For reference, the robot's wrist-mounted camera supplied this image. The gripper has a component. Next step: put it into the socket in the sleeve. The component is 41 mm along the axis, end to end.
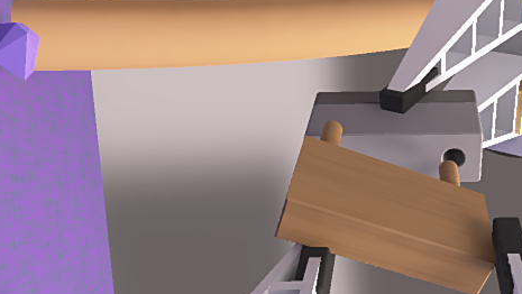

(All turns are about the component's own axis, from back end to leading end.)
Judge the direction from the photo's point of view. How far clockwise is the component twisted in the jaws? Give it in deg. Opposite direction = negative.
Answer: +22
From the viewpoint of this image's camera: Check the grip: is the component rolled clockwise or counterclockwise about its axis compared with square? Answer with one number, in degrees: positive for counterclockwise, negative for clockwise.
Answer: -22
